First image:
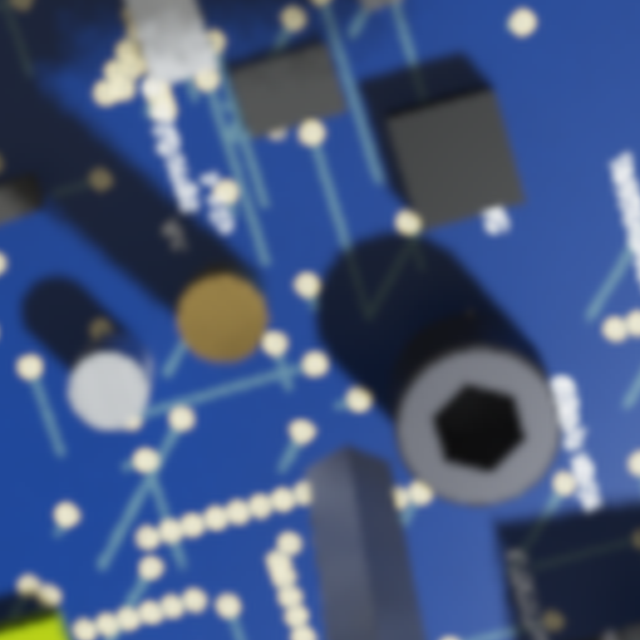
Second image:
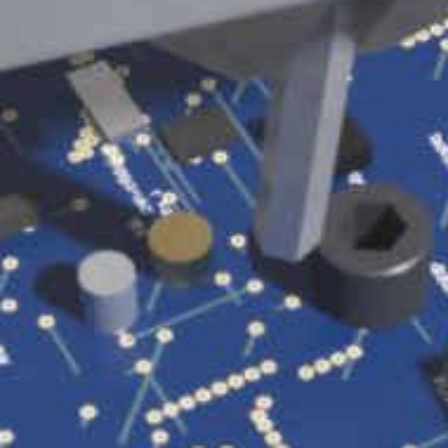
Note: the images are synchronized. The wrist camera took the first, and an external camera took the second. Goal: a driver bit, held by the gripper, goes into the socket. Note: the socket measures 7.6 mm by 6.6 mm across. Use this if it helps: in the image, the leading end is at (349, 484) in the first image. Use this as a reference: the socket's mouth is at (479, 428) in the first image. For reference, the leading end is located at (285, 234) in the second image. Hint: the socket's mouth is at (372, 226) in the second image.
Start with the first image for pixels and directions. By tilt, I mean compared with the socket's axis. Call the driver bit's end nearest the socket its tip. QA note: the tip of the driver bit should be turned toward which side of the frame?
Right
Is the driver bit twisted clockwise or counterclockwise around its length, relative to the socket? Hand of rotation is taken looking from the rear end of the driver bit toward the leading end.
Clockwise
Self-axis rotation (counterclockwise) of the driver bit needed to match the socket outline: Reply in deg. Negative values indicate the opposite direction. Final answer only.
11.3
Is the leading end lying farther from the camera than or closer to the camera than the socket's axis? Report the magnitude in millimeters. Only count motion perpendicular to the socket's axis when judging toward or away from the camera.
Farther, 1.3 mm
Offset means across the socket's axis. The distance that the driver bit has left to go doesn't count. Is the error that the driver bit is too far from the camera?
Yes
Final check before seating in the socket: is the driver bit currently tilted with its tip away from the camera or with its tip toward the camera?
It is tilted with its tip 9.2° toward the camera.
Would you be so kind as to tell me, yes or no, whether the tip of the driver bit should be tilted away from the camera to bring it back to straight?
Yes
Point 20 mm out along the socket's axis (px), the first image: (502, 521)
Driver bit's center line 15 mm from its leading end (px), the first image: (366, 588)
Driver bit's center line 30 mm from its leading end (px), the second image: (311, 70)
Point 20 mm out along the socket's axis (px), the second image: (375, 99)
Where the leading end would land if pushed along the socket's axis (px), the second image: (286, 262)
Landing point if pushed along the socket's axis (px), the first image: (348, 464)
